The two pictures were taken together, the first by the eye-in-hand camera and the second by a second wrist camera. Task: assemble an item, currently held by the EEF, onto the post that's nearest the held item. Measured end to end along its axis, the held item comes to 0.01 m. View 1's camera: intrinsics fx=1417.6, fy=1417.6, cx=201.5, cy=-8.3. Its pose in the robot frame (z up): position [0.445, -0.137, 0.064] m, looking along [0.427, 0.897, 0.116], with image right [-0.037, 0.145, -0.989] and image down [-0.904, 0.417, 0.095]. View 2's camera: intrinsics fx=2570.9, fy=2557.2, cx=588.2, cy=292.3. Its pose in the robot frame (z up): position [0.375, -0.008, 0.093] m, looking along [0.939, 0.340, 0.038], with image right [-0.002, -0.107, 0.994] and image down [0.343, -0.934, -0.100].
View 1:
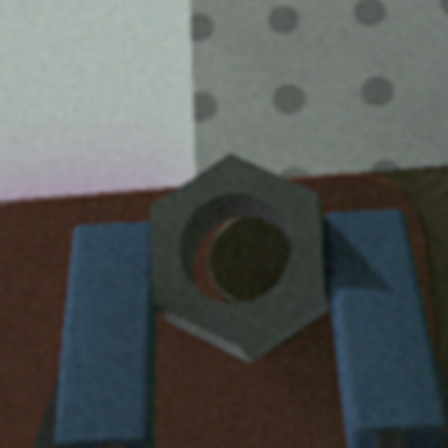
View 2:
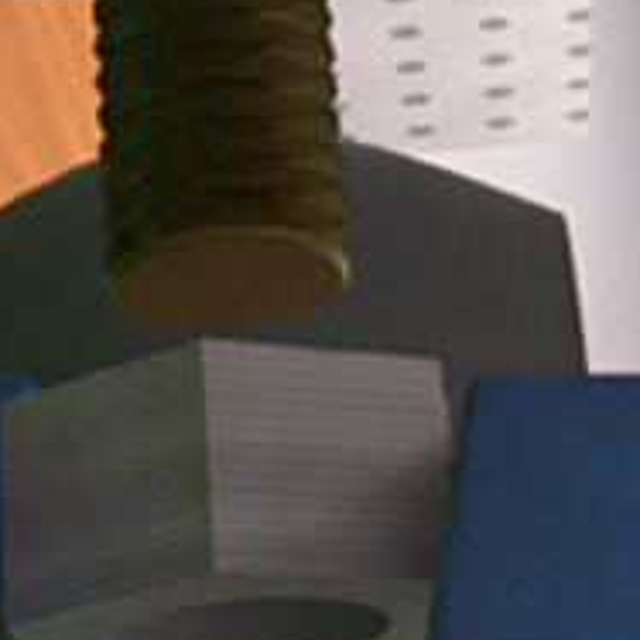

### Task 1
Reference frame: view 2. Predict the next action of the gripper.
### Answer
Shift the item 0.003 m further from the camera. Then push it straight on.
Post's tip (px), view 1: (253, 258)
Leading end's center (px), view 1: (245, 268)
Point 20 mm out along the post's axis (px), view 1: (232, 217)
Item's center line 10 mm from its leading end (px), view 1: (235, 247)
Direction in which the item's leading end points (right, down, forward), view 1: [0.14, 0.40, 0.90]
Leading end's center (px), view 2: (235, 417)
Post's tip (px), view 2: (230, 286)
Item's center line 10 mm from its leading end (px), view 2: (248, 630)
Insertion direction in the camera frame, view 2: [-0.11, -0.93, 0.35]
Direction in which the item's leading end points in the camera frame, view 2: [-0.11, -0.93, 0.35]
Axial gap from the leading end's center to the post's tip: 0.008 m
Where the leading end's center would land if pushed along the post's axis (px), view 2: (225, 264)
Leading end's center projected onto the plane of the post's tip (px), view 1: (252, 282)
